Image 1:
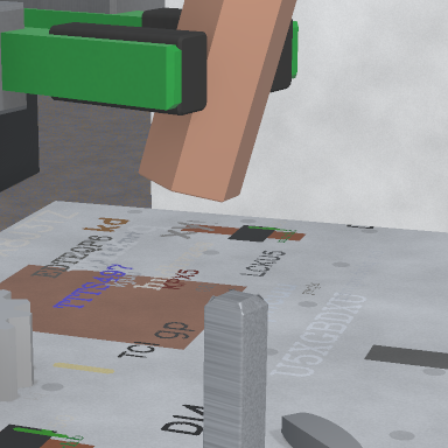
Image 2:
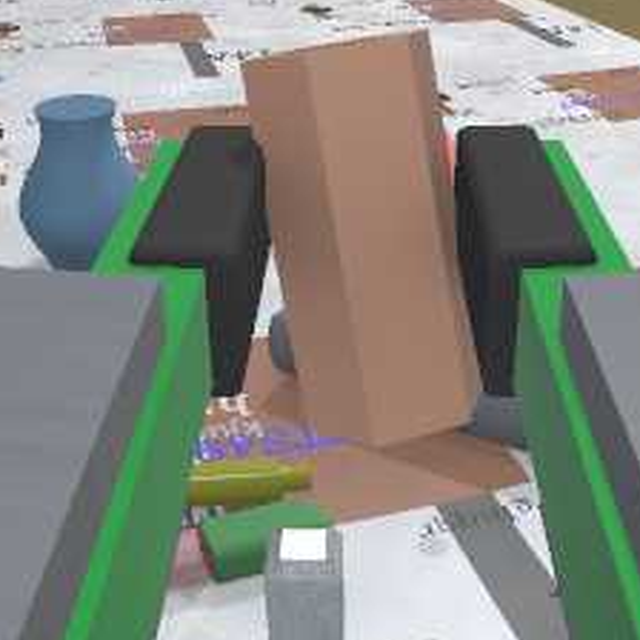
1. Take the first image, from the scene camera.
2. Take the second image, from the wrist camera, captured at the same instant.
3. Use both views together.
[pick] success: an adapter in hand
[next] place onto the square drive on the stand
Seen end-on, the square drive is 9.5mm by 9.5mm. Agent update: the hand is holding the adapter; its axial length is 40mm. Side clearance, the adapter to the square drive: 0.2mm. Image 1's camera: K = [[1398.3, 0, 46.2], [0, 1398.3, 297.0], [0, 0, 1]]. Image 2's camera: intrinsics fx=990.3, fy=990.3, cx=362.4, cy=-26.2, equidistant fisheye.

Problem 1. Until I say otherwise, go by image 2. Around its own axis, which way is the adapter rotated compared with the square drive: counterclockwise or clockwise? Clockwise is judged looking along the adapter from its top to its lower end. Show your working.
Across its lower end, its midline runs from (322, 411) to (477, 403)
Matched to the square drive, that would run from (319, 419) to (478, 395)
So it's rolled about 14° clockwise
Answer: Clockwise
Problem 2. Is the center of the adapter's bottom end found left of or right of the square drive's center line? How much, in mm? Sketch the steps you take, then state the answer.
Lower end at (398, 408), square drive at (303, 543)
Gap along the axis ≈ 24.2 mm
Pushed straight on, it lands at (395, 564)
Its miss has a component of 91.4 px right
Scale that way ≈ 8.23 px/mm
Offset = 91.4 / 8.23 = 11.1 mm
Answer: Right, 11.1 mm
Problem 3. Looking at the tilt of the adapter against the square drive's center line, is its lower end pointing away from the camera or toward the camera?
Toward
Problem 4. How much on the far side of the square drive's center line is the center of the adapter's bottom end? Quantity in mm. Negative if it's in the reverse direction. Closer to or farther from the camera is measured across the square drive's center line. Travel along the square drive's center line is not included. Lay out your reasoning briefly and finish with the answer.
Image 2: lower end at (398, 408), square drive at (303, 543)
Image 1: lower end at (188, 185), square drive at (236, 295)
Let g be the gap along the axis, d the offset away from image 2's camera, and s the offset to the right in image 2
s ≈ 11.1 mm
In image 2 it looks 14.6 mm out along the axis: 0.73 g + 0.68 d - 0.04 s = 14.6
In image 1 it looks 20.8 mm out along the axis: 0.95 g - 0.16 d - 0.26 s = 20.8
Solving: g = 24.3 mm, d = -3.9 mm
Answer: -3.9
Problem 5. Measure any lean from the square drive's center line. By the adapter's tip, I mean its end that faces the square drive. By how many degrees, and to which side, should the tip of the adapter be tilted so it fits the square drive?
9° to the left
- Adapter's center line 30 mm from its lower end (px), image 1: (232, 30)
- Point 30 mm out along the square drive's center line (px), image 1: (238, 147)
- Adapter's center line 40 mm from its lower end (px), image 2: (336, 48)
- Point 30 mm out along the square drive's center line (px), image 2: (296, 346)
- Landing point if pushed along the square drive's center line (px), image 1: (188, 306)
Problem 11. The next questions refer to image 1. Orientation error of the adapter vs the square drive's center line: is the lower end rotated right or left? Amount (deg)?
Left, 15°
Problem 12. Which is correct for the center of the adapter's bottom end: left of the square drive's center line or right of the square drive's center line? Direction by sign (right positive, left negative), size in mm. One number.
-9.4
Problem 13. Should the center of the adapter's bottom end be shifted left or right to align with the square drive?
Right
